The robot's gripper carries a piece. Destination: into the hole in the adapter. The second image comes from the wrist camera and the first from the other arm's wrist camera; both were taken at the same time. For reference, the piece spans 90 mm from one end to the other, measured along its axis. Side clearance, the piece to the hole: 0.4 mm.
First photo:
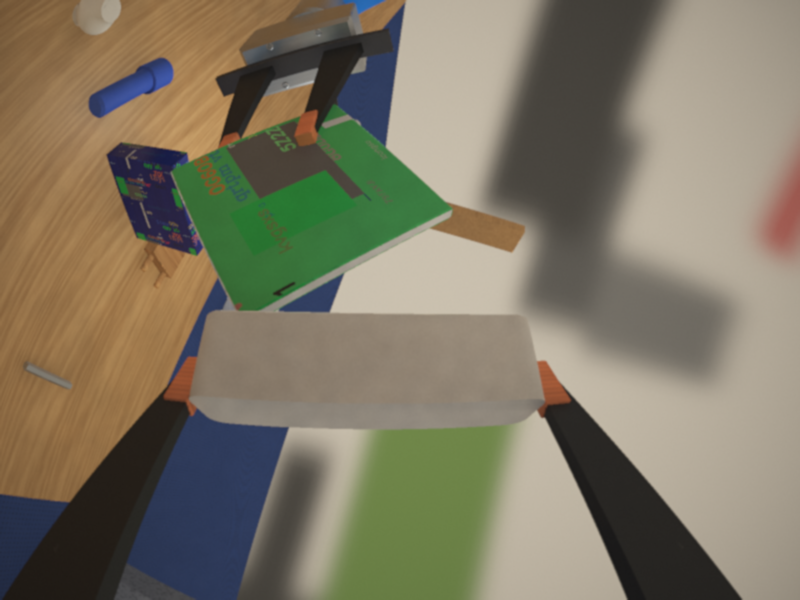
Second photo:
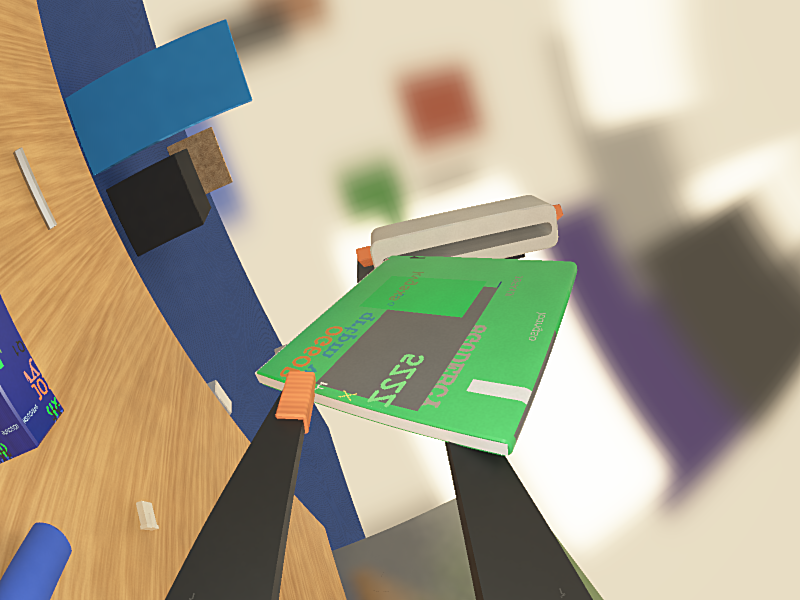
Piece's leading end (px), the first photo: (357, 261)
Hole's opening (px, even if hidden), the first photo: (368, 331)
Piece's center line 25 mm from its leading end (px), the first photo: (321, 217)
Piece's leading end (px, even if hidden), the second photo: (474, 263)
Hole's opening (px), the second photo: (470, 245)
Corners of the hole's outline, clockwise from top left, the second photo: (383, 258), (549, 221), (550, 234), (386, 271)
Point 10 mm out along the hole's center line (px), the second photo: (474, 251)
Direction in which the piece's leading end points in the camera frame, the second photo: [0.50, -0.51, 0.70]
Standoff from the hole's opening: 29 mm
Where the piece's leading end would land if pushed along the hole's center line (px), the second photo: (461, 244)
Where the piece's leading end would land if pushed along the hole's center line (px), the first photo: (354, 333)
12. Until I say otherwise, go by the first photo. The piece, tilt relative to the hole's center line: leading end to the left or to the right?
Right
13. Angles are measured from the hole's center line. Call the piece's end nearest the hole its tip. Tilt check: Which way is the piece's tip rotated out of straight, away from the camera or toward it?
The tip is rotated 2.6° away from the camera.
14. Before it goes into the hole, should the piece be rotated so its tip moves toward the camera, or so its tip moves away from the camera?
It should be rotated so its tip moves toward the camera.
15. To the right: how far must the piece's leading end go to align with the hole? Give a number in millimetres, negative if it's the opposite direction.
4
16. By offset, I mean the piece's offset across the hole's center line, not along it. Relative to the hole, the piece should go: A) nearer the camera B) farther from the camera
A
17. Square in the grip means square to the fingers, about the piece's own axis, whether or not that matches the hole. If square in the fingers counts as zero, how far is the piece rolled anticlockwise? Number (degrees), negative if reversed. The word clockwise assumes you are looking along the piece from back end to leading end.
17.8
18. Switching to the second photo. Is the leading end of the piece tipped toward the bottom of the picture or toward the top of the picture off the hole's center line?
Up
